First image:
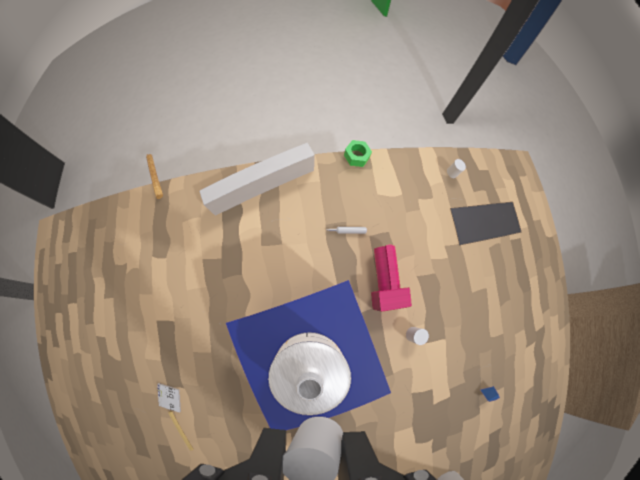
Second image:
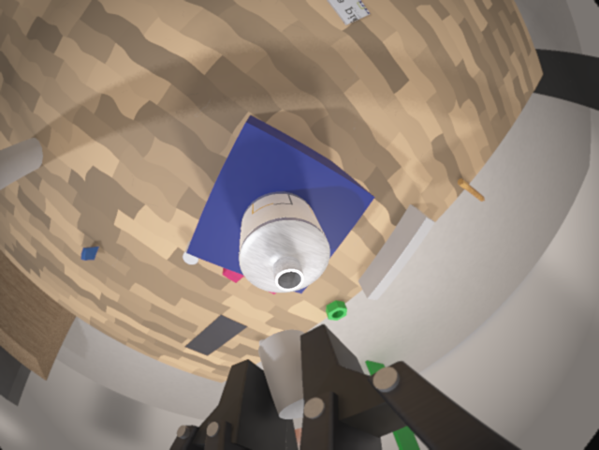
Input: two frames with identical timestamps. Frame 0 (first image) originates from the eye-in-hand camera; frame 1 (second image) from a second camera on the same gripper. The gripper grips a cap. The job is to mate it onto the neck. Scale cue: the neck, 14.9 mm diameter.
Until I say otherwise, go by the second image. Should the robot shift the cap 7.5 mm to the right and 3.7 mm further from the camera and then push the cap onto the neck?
Not yet. Tilt the cap's rear end 11 degrees to the left and 4 degrees further from the camera, pivoting on its leading end. Then make that move, and slide it straight on.
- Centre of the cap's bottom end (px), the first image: [320, 435]
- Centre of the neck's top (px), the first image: [309, 389]
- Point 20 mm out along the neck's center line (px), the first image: [310, 404]
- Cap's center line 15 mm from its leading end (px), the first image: [314, 452]
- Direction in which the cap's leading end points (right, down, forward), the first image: [0.17, 0.29, 0.94]
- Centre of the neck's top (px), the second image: [289, 280]
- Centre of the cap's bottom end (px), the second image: [283, 345]
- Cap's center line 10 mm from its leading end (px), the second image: [292, 367]
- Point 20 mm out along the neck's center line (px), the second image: [296, 311]
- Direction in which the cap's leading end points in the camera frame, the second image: [-0.32, -0.37, 0.87]
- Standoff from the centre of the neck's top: 38.1 mm
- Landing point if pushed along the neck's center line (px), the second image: [273, 277]
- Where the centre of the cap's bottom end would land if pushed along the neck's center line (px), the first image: [317, 400]
